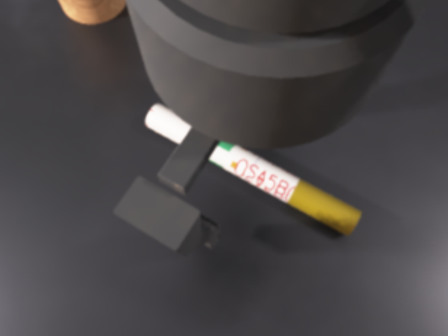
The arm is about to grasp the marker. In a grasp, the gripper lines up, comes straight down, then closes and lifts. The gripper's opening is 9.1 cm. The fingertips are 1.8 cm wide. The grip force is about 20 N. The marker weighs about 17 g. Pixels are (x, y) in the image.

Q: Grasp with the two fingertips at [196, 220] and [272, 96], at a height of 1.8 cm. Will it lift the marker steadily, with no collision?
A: No.
